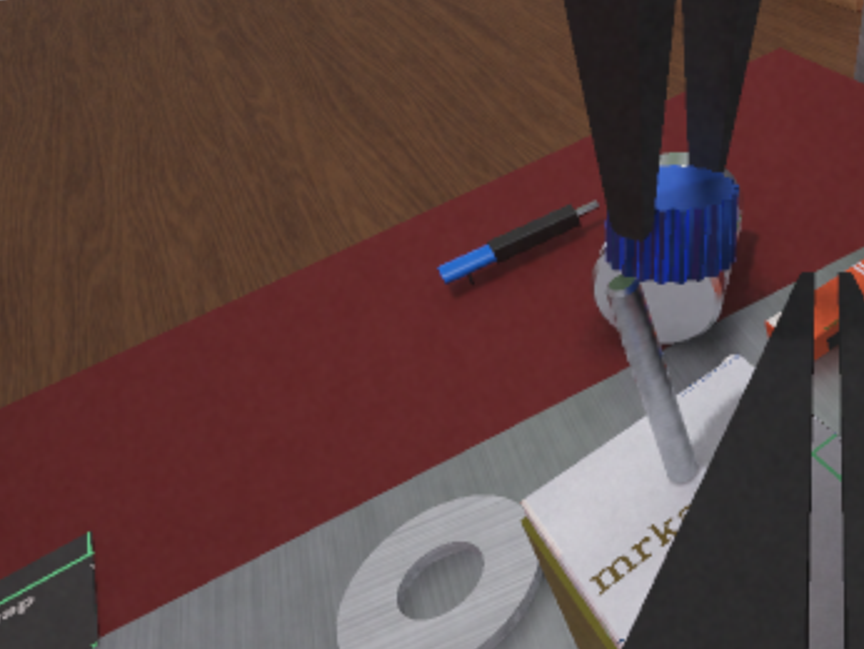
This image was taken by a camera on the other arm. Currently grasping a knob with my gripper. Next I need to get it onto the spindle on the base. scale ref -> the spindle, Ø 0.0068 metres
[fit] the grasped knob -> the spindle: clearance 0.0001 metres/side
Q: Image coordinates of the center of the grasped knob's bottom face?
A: [671, 255]

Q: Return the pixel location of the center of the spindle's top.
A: [621, 282]

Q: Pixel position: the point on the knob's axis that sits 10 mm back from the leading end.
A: [672, 206]

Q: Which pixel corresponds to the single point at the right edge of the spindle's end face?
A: [633, 277]

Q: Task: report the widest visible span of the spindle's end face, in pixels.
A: 26 px

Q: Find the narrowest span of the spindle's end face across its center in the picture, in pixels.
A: 15 px

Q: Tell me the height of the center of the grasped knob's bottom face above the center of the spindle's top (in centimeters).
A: 0.40 cm

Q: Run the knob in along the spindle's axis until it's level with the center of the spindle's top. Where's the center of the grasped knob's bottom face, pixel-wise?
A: [676, 271]

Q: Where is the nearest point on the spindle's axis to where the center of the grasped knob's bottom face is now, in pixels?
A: [615, 265]

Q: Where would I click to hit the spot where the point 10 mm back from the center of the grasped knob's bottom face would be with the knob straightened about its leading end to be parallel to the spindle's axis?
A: [658, 212]

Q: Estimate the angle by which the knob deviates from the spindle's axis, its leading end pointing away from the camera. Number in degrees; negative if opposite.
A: -8.4

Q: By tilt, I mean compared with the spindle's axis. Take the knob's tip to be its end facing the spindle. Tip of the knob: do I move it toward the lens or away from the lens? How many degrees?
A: Away from the lens, 8.4°

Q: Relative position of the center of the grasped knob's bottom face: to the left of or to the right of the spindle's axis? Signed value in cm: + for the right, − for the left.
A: +1.03

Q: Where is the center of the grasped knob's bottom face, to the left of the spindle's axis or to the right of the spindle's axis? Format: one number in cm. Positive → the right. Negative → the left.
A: +1.03
